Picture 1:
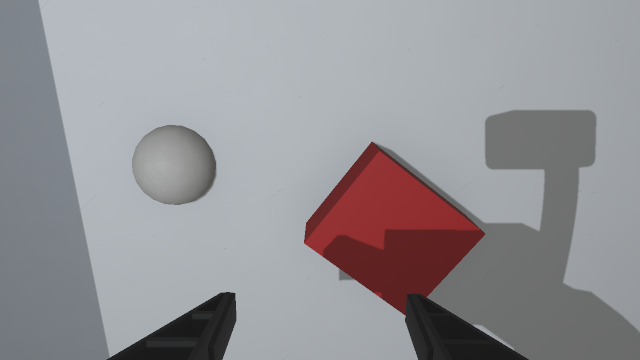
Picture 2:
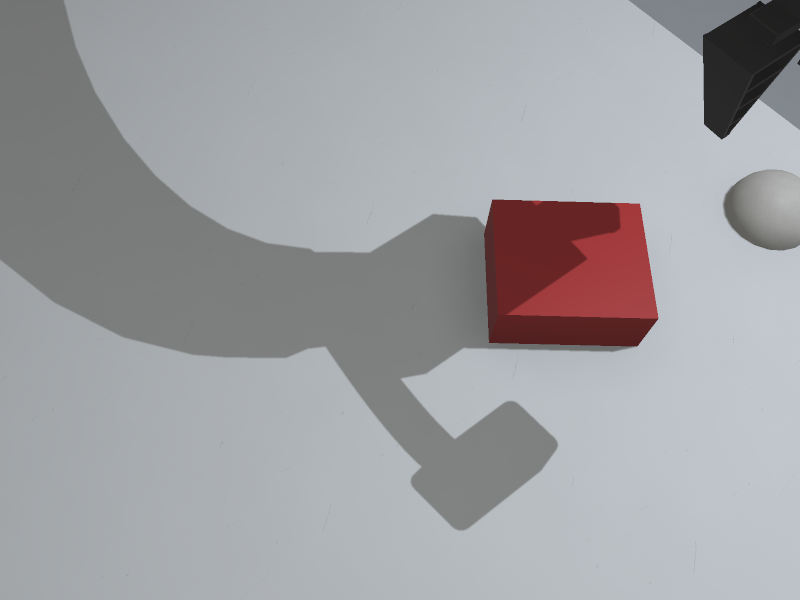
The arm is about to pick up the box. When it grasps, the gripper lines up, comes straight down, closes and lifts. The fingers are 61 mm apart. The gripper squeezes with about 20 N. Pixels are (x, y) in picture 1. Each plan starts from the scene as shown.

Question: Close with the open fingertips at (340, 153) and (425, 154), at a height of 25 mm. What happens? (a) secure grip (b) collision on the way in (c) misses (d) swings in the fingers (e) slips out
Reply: e

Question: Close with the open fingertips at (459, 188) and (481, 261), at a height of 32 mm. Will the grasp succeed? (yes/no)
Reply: no

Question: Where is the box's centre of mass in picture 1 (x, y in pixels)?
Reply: (389, 228)
